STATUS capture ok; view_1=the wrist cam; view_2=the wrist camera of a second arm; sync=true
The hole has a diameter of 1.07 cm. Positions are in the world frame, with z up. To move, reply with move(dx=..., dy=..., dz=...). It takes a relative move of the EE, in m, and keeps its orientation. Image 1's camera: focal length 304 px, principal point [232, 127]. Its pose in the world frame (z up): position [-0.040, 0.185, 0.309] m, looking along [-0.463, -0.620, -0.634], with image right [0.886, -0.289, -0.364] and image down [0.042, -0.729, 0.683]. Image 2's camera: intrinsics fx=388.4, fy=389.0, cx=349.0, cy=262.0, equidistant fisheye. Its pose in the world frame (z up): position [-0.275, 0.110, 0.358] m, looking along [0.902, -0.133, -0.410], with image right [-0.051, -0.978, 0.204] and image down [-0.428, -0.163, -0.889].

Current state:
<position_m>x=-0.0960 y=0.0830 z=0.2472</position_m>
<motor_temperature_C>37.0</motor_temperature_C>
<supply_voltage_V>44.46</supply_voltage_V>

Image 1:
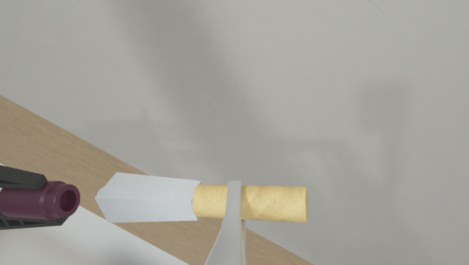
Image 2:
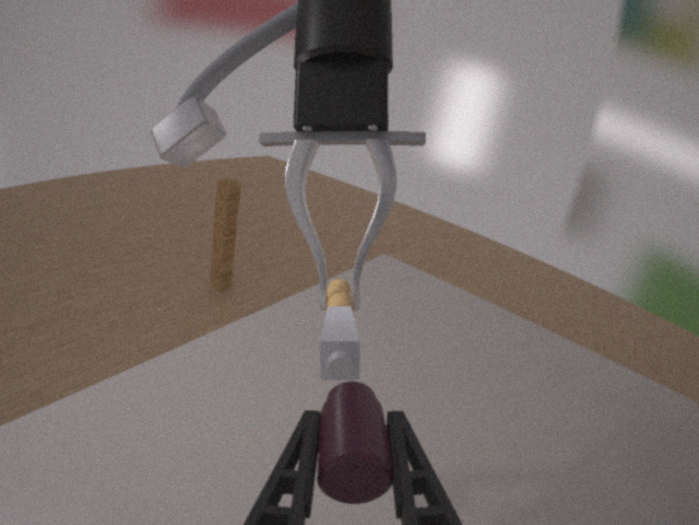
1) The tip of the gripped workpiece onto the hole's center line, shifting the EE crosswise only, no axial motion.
move(dx=0.0000, dy=-0.0035, dz=0.0010)
